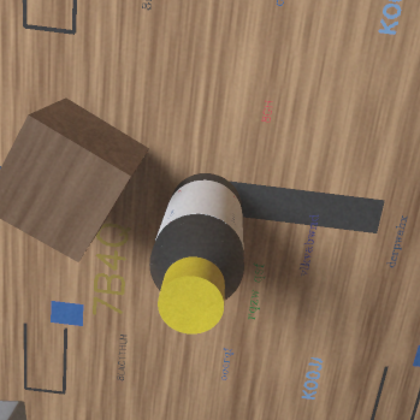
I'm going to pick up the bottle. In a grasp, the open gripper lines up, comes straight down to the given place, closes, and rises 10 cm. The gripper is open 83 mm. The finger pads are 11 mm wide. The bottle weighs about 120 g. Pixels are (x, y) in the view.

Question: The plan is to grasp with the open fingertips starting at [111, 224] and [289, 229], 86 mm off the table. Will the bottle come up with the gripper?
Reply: No.
